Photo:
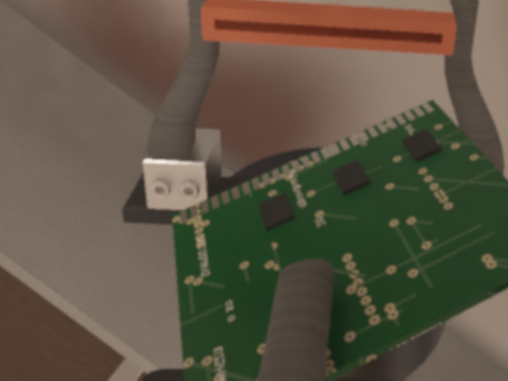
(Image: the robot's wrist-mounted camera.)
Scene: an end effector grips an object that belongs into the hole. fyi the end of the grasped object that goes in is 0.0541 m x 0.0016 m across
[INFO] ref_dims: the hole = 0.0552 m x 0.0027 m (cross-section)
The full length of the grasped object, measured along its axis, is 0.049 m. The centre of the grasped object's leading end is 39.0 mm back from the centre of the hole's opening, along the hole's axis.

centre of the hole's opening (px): (329, 31)
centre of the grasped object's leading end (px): (309, 157)
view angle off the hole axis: 24°
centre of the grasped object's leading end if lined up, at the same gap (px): (313, 114)
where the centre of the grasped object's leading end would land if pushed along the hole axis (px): (325, 66)

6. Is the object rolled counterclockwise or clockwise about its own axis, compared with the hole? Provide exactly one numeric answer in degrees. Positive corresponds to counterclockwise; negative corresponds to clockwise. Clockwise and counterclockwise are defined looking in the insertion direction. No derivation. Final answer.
20

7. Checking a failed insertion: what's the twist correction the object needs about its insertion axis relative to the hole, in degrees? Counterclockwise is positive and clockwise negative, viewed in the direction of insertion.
-20°

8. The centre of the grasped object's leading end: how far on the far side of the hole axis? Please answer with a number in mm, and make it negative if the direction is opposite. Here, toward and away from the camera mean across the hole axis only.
10

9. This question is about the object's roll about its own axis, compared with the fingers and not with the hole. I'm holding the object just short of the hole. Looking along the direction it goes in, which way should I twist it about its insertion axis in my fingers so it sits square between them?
Clockwise

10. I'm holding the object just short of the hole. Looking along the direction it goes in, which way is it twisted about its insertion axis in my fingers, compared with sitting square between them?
Counterclockwise

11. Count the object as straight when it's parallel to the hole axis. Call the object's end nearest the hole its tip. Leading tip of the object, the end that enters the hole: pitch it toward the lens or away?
Toward the lens

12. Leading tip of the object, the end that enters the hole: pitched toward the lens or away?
Away

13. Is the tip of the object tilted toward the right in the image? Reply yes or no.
no

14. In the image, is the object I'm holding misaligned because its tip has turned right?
No
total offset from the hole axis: 10 mm
